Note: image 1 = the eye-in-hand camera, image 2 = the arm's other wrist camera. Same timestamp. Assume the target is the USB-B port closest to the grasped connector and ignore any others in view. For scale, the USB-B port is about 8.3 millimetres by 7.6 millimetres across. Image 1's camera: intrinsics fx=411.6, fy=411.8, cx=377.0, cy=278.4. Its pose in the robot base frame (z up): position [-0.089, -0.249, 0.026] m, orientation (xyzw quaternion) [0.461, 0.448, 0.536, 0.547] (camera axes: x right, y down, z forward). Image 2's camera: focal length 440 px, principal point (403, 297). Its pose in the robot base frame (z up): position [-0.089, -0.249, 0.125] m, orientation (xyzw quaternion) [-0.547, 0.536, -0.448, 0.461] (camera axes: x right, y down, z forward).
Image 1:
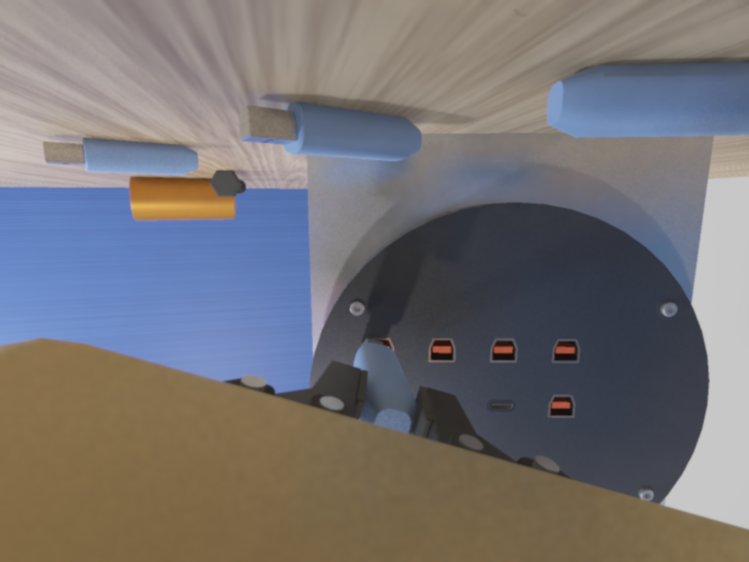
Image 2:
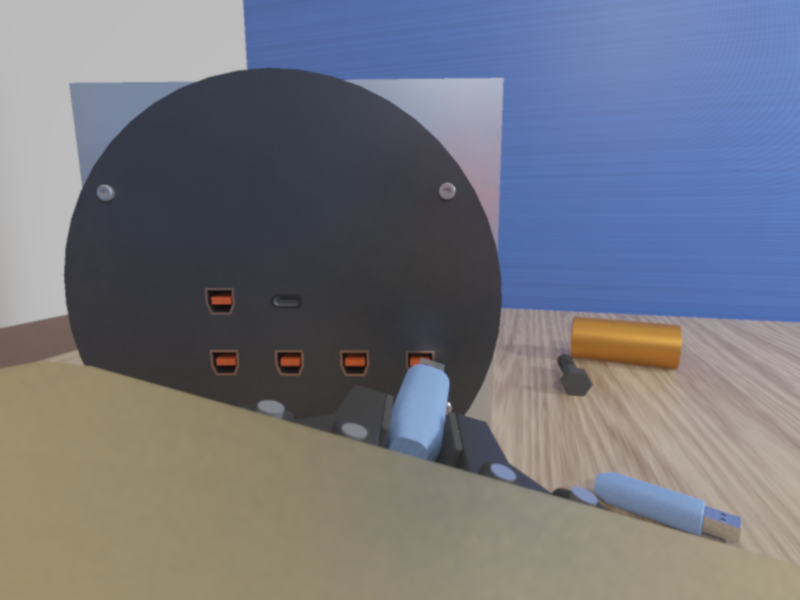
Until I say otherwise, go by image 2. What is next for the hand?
Tilt the grasped connector's rear end 7° right, pivoting on its tip. Turn it 16° counterclockwise, as seen from its rear end. Shift the grasped connector 3.0 mm left and 1.7 mm towards the camera. Then push it straight in.
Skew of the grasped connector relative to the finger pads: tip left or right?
Right
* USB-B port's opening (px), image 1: (380, 350)
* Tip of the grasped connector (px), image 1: (371, 349)
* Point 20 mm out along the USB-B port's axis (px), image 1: (379, 371)
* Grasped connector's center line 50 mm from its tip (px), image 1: (390, 420)
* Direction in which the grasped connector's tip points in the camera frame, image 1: [-0.10, -0.16, 0.98]
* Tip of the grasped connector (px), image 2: (429, 371)
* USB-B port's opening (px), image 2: (420, 363)
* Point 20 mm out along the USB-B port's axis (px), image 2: (421, 385)
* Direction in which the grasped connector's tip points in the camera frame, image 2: [0.15, -0.18, 0.97]
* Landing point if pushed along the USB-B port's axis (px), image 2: (429, 367)
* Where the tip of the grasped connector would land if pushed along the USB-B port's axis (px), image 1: (372, 346)
